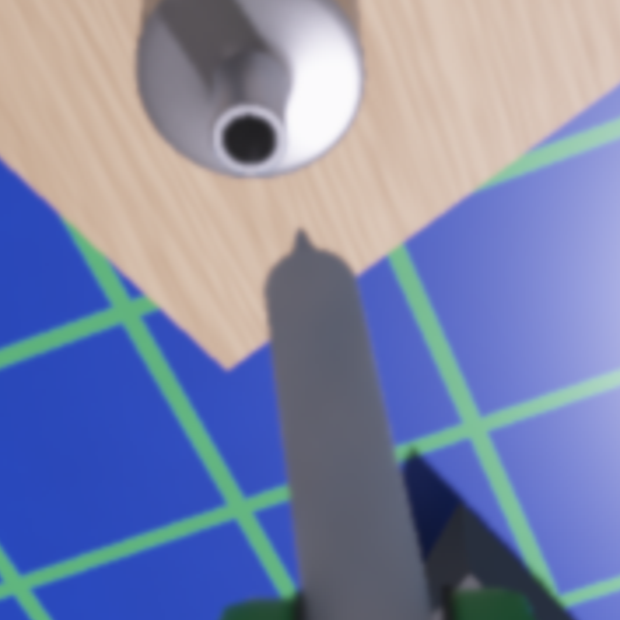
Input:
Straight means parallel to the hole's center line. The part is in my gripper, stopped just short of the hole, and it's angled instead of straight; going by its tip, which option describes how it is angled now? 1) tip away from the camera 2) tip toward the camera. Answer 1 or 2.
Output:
1
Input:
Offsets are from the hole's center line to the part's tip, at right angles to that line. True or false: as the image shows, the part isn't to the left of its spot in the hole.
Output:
True
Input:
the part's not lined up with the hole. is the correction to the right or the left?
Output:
to the left
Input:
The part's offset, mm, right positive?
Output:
6.6 mm
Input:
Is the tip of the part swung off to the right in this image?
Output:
No.
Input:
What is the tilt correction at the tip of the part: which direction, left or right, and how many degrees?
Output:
Right, 3°
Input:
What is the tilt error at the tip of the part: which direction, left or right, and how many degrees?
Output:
Left, 3°
